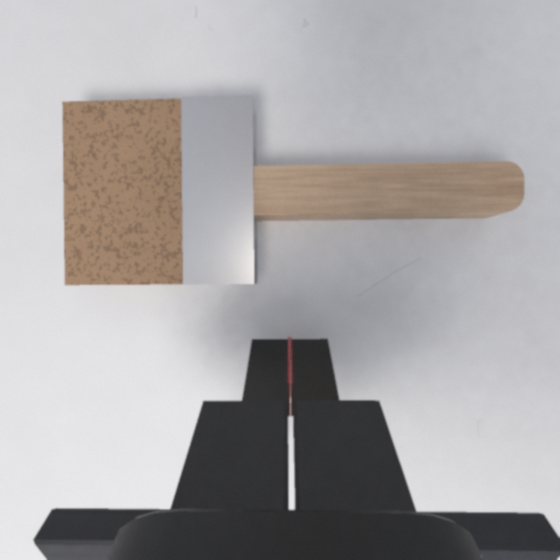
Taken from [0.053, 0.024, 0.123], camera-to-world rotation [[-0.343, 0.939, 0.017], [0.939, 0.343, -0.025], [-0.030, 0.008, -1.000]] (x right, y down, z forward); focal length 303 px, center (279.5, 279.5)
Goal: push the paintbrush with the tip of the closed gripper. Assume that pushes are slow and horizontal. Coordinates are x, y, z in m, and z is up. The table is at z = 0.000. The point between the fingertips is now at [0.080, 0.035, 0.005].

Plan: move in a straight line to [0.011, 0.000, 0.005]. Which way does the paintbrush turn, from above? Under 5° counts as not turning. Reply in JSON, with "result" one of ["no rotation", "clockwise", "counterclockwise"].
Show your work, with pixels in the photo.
The push goes from [289, 352] to [267, 153].
In the photo, it goes mostly up.
The center of mass is at [232, 195].
The push's line passes right of the center of mass.
Pushing up, right of the center of mass, turns it counterclockwise.
Answer: {"result": "counterclockwise"}

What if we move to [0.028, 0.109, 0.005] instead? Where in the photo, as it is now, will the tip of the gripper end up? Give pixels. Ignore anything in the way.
[521, 291]
